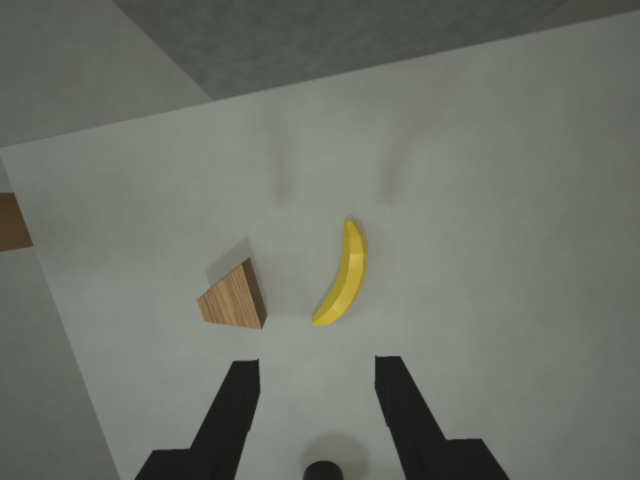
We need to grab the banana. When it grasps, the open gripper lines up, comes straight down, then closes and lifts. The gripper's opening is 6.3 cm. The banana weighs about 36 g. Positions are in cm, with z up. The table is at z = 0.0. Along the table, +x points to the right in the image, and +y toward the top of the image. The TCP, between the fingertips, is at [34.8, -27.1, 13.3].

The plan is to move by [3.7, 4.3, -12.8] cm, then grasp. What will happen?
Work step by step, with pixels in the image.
Open fingertips: [320, 253] and [384, 251]
Their height above the table: 0.5 cm
Way in: clear.
The fingers overlap it by 1.7 cm from their tips.
Width at the pads: 2.5 cm
Once gripped, the pads press on it head-on.
Weight: about 36 g
Center of mass: [345, 279], 2.8 cm horizontally from the middle of where it's gripped
The pads can hold that.
Answer: It's held firmly, and lifts cleanly.
